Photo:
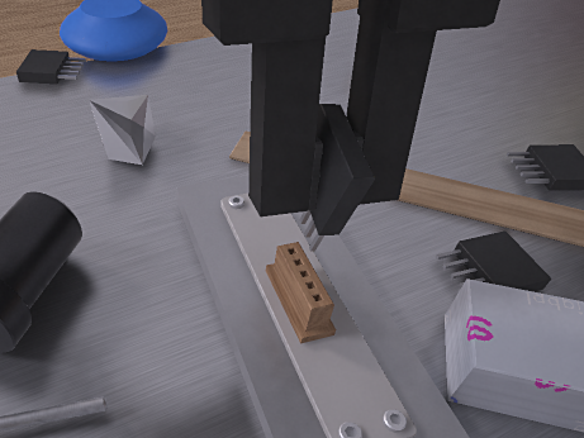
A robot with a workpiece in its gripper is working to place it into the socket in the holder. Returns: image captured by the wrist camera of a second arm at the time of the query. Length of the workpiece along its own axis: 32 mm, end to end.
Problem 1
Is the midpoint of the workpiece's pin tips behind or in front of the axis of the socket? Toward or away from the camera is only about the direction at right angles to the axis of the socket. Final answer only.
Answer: Behind

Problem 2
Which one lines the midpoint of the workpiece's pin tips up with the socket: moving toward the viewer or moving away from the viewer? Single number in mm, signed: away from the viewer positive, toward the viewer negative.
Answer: -5.9

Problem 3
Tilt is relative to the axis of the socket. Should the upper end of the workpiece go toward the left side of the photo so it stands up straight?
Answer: Yes

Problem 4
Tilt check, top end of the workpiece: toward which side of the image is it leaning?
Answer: Right

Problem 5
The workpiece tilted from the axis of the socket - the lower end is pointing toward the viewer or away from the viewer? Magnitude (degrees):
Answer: 5 deg away

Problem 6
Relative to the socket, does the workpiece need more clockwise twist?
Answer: No.

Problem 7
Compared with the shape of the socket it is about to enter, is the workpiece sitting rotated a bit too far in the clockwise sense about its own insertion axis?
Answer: Yes

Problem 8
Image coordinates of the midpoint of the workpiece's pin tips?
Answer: [302, 221]

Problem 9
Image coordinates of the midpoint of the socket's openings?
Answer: [304, 273]

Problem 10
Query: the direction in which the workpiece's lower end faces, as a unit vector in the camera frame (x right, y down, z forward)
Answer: [-0.19, 0.53, 0.82]

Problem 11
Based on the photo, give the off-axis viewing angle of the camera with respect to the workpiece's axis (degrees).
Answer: 45

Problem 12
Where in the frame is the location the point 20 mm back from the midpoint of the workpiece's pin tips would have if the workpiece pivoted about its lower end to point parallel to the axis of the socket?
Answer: [313, 166]

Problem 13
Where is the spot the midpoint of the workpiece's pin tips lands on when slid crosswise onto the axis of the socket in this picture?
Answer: [312, 237]

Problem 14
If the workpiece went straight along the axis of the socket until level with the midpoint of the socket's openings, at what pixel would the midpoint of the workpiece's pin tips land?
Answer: [295, 257]

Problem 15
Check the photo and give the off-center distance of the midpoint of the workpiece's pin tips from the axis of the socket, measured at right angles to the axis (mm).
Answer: 7.1
